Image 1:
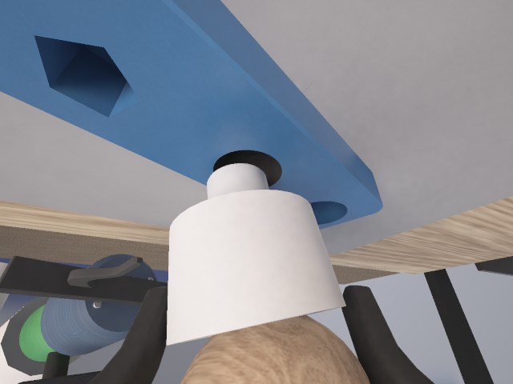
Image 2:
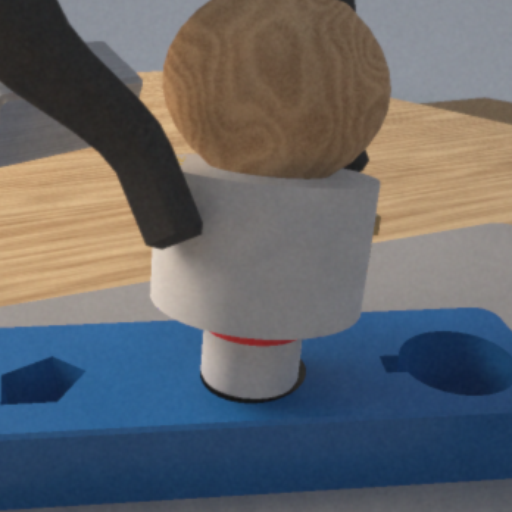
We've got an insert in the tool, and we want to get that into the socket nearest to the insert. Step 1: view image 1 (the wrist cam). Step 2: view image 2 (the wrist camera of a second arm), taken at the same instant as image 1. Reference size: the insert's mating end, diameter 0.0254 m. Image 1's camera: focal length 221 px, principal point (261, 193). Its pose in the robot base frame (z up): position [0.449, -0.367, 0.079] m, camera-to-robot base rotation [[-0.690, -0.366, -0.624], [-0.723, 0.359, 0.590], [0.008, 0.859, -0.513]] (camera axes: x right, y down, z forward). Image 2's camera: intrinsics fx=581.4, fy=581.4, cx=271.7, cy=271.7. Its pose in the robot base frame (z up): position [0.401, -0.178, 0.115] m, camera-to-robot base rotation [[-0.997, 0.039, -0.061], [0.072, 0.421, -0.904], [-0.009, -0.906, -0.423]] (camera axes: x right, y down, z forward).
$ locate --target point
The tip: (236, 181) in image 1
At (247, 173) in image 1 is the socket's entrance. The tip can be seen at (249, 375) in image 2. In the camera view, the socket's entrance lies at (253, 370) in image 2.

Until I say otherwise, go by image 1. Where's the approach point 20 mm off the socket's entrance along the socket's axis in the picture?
(246, 215)
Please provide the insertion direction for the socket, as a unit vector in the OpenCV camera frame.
[-0.01, -0.86, 0.51]
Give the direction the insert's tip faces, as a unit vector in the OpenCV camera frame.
[-0.19, -0.84, 0.51]
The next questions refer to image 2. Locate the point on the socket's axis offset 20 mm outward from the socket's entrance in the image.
(251, 306)
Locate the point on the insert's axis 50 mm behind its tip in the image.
(267, 186)
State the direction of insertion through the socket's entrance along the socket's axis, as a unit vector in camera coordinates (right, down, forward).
[0.01, 0.91, 0.42]
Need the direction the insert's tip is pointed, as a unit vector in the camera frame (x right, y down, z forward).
[-0.10, 0.95, 0.29]
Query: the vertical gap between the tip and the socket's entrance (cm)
0.2 cm
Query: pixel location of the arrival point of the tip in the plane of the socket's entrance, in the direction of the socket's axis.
(249, 382)
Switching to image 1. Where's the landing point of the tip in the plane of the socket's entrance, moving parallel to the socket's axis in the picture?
(237, 177)
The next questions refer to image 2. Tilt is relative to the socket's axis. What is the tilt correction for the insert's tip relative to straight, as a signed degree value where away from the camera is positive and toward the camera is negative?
+8°
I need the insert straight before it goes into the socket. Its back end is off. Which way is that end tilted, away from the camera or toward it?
Away from the camera.
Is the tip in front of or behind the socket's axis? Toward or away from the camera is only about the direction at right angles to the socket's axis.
in front
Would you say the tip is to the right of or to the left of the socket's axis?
left
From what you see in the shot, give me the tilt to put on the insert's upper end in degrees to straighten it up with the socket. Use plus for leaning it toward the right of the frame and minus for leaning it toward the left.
-7°
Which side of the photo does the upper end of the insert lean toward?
The right.
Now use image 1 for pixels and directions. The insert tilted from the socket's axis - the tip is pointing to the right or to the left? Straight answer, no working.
left
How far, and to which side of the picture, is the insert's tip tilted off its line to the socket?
10° to the left
